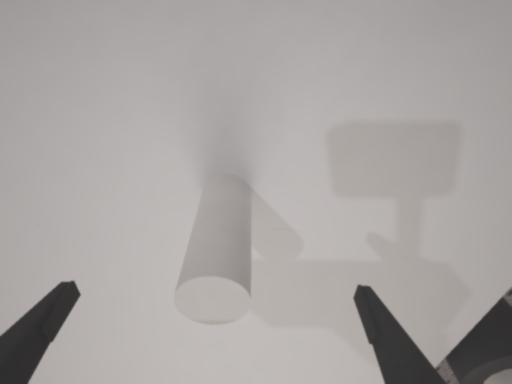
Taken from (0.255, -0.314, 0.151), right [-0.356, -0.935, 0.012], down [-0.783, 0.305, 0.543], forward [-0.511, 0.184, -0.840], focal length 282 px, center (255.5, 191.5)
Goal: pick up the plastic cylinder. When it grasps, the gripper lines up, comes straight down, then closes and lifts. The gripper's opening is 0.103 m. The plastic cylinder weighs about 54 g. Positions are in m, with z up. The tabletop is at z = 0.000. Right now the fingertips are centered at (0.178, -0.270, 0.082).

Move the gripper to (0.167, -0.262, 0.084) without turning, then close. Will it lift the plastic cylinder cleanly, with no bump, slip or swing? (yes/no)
no

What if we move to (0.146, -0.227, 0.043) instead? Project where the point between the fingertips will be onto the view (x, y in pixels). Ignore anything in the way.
(180, 284)

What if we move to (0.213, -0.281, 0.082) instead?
(201, 209)
